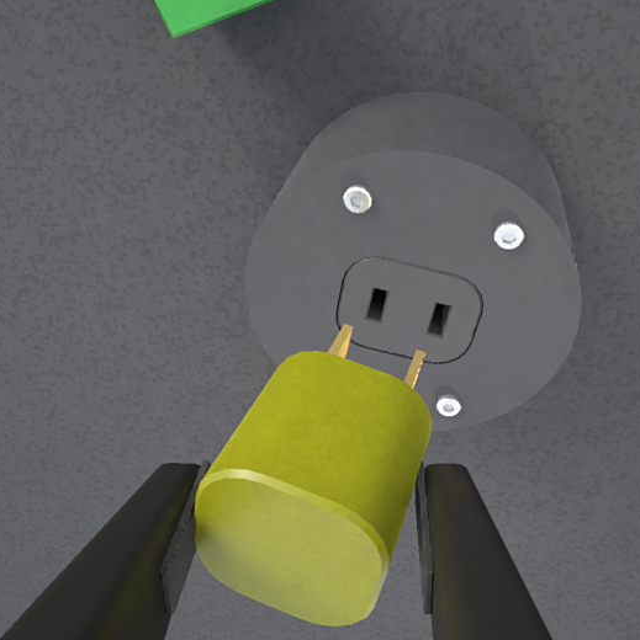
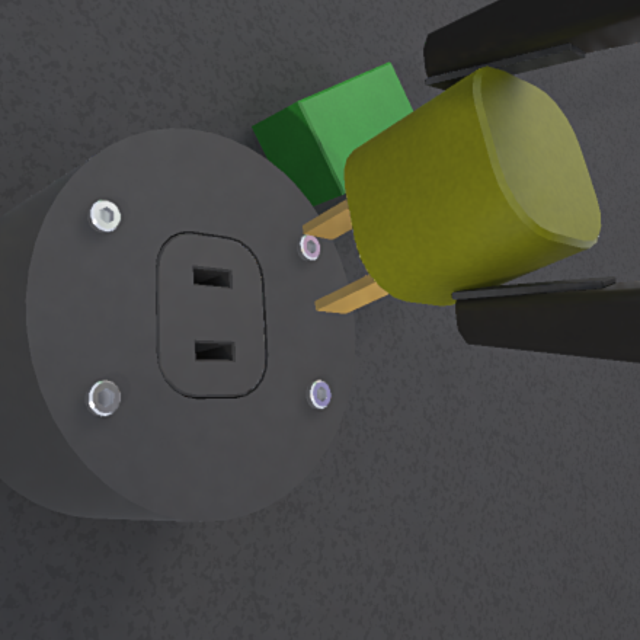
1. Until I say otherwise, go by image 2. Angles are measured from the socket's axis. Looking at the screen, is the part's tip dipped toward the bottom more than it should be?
Yes
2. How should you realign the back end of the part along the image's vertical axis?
Tilt it down
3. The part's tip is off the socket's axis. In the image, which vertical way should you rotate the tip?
Up
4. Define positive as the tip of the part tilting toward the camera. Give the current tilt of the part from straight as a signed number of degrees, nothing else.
3
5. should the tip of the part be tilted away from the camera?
yes
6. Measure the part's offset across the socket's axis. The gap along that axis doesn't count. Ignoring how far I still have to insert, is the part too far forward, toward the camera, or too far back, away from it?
It's too far back.
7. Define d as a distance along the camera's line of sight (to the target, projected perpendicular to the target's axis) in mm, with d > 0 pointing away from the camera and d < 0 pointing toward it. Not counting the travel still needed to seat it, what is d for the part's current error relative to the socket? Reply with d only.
6.9
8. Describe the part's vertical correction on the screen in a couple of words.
Move it down
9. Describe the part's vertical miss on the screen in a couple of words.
Too far up
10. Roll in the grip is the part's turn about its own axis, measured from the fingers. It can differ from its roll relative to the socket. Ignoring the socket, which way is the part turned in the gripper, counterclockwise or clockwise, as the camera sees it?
It's turned clockwise in the gripper.
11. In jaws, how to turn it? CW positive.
-12°
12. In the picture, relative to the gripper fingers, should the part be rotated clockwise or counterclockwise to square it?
It should be rotated counterclockwise.
